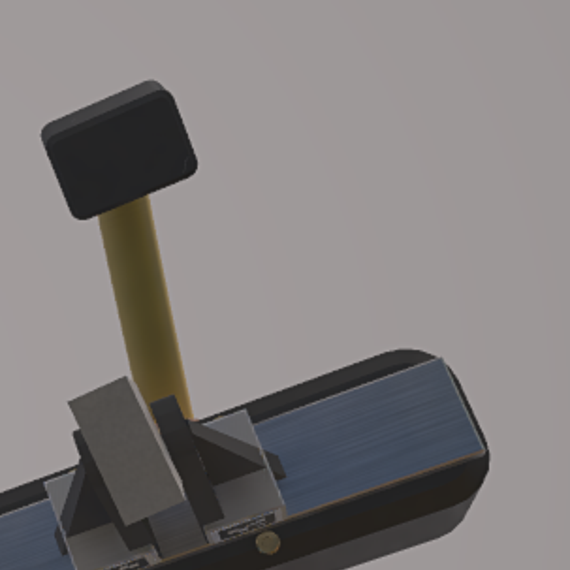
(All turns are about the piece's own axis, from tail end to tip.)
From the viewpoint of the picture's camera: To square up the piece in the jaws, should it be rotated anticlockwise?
no
